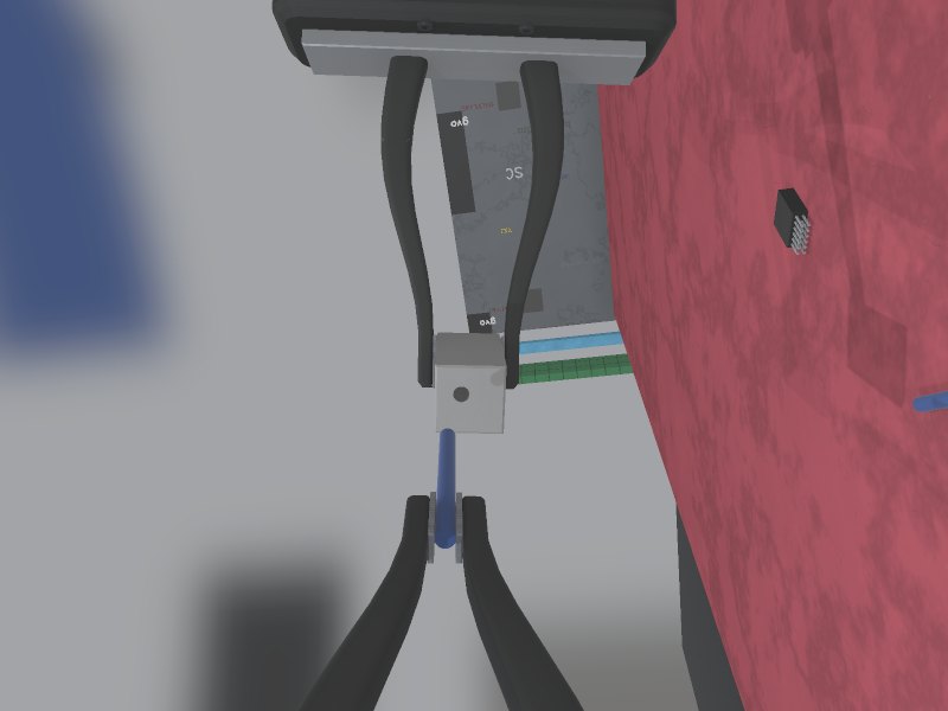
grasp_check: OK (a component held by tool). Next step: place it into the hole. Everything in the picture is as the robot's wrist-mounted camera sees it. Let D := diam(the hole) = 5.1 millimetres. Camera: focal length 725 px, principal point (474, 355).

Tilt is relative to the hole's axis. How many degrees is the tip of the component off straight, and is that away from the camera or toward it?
2°, away from the camera
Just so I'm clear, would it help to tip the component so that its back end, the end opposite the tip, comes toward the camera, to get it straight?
No
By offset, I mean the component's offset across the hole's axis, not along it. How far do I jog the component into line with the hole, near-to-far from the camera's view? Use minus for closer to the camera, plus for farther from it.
-3.9 mm
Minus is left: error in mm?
-4.1 mm
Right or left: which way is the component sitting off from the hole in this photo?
left
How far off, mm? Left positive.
4.1 mm
